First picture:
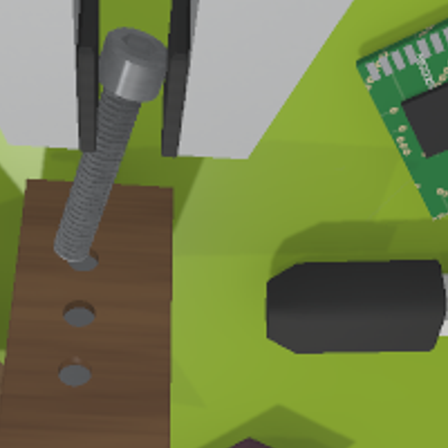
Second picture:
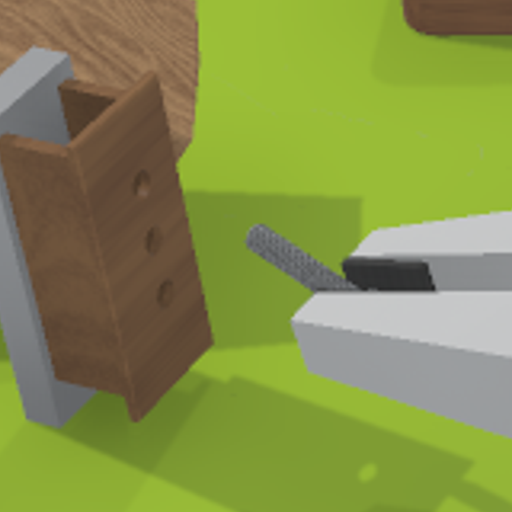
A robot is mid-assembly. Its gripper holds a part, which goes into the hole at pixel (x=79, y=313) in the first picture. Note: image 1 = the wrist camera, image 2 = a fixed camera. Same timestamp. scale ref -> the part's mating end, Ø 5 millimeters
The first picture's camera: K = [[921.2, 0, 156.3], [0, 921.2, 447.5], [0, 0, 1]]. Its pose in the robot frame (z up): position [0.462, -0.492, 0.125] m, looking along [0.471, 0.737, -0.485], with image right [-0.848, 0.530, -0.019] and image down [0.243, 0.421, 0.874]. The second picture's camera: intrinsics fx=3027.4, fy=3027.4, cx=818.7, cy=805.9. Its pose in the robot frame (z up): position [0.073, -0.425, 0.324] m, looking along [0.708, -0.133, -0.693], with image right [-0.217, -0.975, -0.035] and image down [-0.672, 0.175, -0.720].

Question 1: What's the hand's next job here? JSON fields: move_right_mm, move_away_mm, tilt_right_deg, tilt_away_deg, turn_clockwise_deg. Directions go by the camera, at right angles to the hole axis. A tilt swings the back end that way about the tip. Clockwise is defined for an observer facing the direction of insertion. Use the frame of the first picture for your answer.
{"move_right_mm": 1.1, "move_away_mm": 5.2, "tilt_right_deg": -16, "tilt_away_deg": -10, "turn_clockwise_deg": 0}
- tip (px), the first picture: x=70, y=250
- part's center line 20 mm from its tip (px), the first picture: x=112, y=124
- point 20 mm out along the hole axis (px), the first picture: x=77, y=226
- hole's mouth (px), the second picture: x=154, y=240
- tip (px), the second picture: x=255, y=235
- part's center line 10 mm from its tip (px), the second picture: x=297, y=264
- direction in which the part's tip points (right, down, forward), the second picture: [-0.77, -0.54, 0.33]
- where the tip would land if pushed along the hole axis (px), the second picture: x=150, y=212
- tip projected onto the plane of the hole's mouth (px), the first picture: x=72, y=340
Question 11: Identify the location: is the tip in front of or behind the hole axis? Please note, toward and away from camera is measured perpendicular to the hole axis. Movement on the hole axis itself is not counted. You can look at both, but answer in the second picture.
in front
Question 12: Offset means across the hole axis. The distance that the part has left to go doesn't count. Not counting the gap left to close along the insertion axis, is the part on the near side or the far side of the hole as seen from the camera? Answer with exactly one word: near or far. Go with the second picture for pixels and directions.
near
